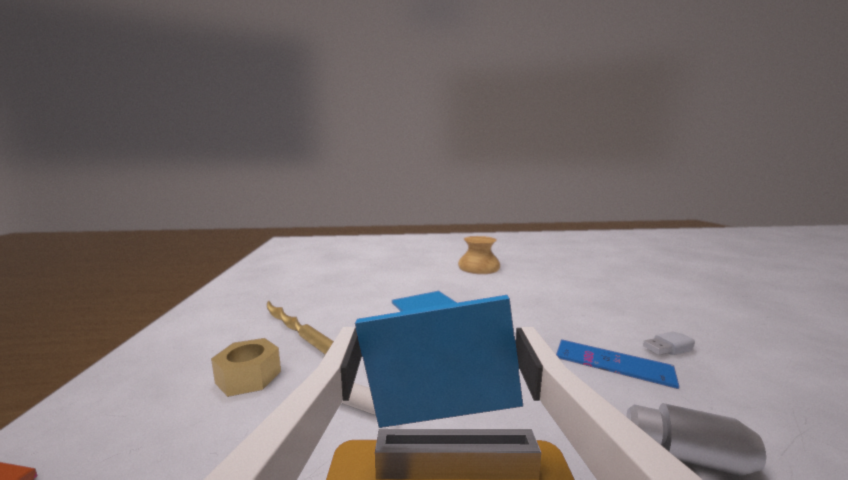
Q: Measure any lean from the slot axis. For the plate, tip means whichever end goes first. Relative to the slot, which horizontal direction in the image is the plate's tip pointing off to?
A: Right
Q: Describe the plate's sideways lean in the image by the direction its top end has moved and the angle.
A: Left, 10°
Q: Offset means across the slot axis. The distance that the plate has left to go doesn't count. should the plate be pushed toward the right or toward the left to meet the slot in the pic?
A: toward the right
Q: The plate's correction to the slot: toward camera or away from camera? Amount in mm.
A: Away from camera, 2.2 mm.
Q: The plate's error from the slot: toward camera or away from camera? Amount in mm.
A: Toward camera, 2.2 mm.
